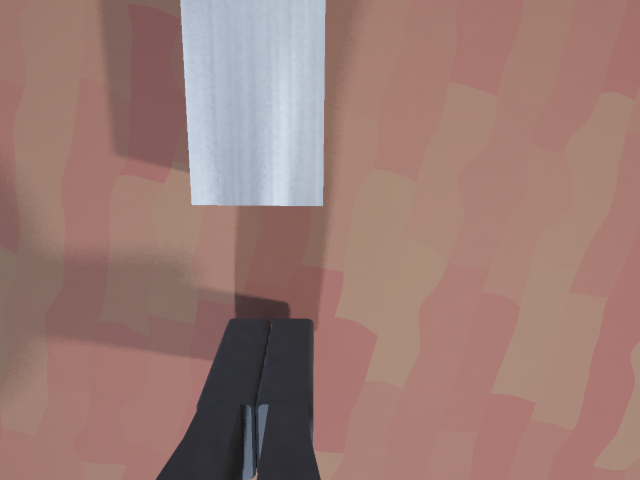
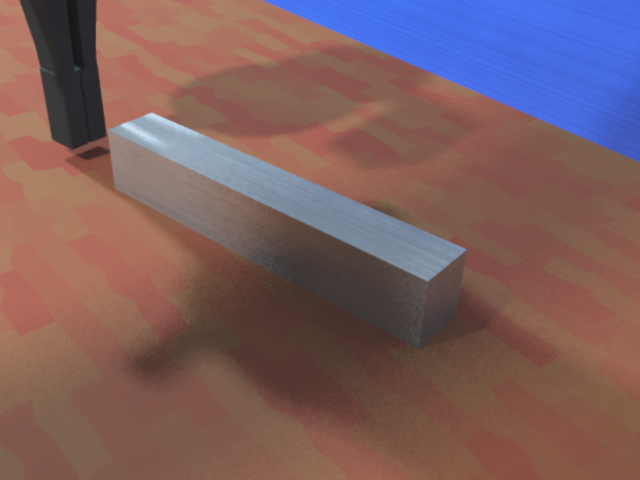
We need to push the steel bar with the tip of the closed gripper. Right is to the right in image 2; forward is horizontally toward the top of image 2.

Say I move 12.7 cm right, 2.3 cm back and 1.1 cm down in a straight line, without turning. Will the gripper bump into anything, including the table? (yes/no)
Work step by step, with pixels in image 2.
Path of the gripper's tip: (79, 137) to (355, 190)
Height above the table: 0.7 cm to -0.4 cm
After 3.6 cm, a finger hits the steel bar at (146, 114).
Answer: yes
